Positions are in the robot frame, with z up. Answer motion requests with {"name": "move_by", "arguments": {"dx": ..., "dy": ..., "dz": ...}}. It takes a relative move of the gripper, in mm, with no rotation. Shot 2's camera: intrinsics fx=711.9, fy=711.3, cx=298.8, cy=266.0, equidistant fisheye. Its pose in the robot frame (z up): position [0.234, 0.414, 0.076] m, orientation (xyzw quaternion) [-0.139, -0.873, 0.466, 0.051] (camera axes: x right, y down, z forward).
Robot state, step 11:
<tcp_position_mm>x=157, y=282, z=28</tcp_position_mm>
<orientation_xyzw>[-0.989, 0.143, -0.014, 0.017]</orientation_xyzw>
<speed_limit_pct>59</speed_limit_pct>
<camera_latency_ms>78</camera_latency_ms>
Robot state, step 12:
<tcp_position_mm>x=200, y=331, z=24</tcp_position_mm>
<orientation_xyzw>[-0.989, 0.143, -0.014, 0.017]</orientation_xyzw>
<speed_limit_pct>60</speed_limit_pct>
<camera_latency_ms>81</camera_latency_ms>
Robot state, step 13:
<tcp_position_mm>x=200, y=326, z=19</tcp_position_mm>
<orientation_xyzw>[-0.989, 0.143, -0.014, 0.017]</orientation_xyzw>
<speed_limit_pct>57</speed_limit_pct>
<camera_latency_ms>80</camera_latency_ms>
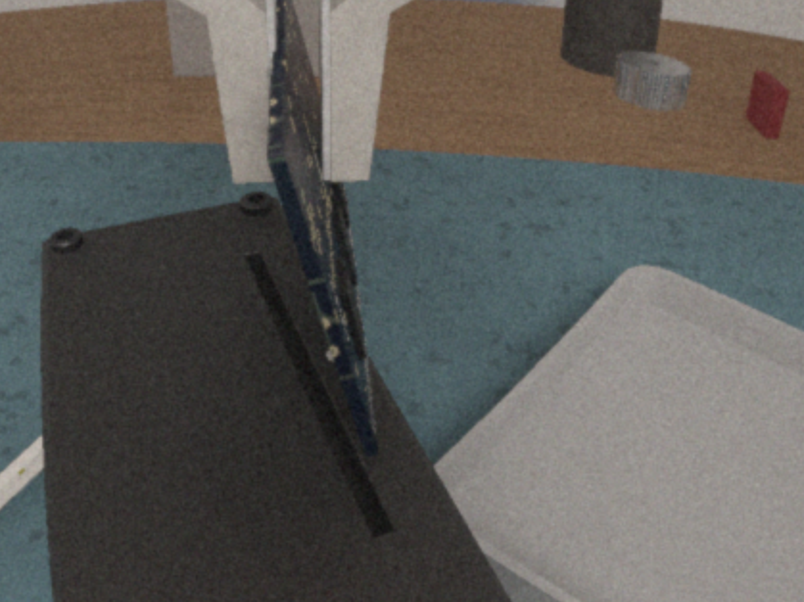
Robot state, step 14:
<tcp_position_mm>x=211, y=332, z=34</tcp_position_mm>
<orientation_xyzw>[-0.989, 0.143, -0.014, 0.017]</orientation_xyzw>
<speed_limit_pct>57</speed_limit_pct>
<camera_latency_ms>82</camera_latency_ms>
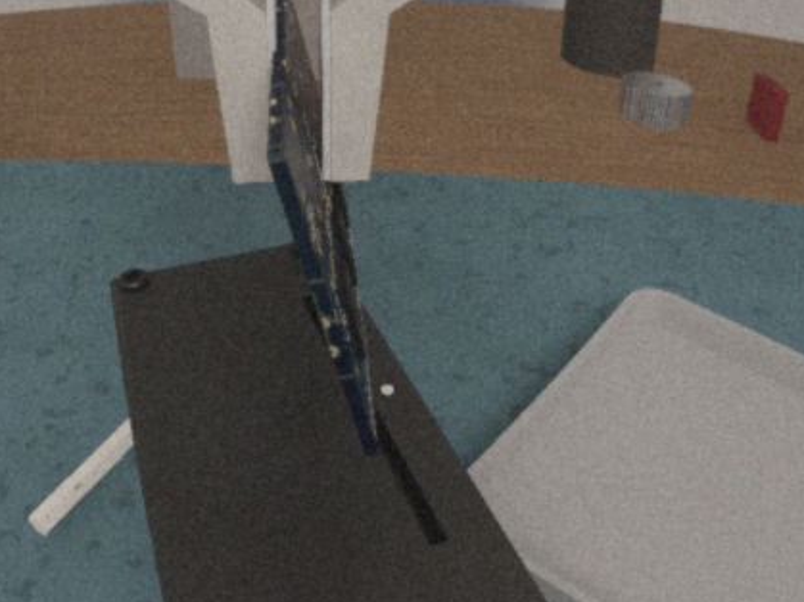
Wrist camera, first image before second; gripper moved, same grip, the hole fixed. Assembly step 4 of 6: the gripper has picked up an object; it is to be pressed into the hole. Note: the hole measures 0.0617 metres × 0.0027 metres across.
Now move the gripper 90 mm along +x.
{"name": "move_by", "arguments": {"dx": 90, "dy": 0, "dz": 0}}

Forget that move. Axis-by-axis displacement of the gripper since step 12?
x=11, y=1, z=10

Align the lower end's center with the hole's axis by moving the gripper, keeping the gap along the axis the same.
{"name": "move_by", "arguments": {"dx": 0, "dy": 4, "dz": 0}}
